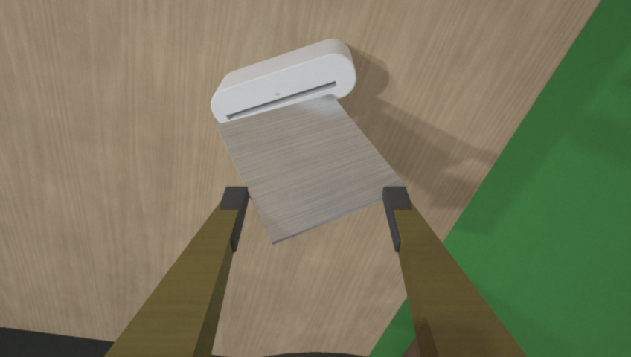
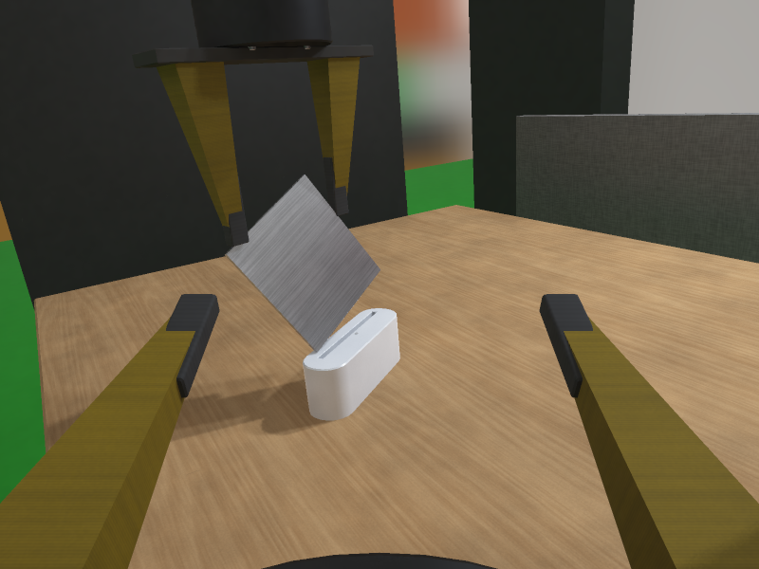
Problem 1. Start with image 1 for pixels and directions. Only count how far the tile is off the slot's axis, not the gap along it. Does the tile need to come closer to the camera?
No.
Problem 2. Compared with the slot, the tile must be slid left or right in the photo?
Right
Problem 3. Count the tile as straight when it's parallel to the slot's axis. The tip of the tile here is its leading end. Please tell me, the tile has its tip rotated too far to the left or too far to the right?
Too far to the left.
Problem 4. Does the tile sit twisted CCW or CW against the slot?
It sits twisted 18° CW.
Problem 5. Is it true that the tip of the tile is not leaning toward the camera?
No
